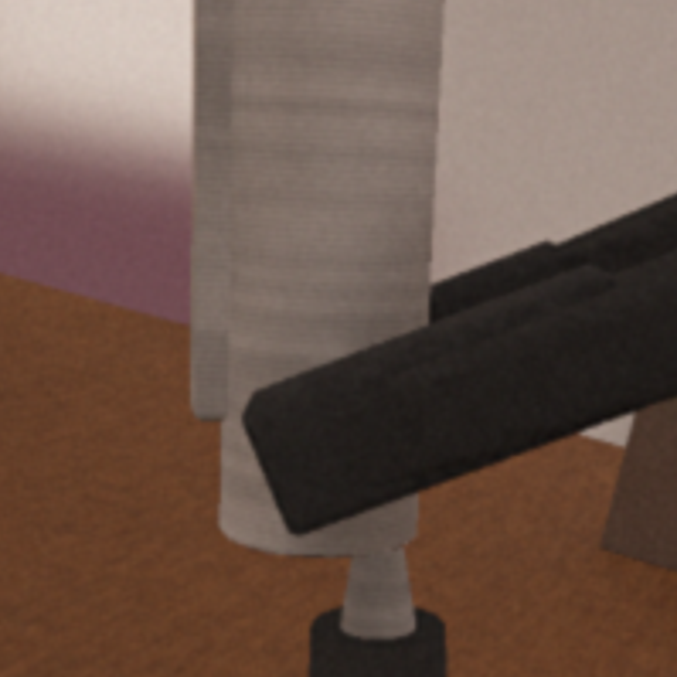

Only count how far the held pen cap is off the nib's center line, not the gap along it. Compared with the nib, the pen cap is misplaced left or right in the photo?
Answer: Left
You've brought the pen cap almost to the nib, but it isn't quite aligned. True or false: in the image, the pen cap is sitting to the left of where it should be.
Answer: True
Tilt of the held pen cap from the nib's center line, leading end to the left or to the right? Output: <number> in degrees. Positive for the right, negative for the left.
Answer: -2
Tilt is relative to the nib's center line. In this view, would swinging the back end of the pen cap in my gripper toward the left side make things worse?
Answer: No
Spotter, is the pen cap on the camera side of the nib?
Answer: Yes
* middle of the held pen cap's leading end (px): (318, 530)
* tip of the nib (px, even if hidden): (378, 532)
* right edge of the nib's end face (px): (401, 532)
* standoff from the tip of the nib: 1.1 mm
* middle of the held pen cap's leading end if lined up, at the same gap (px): (378, 520)
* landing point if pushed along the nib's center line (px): (318, 543)
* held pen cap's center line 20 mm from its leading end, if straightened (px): (316, 285)
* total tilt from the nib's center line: 2°
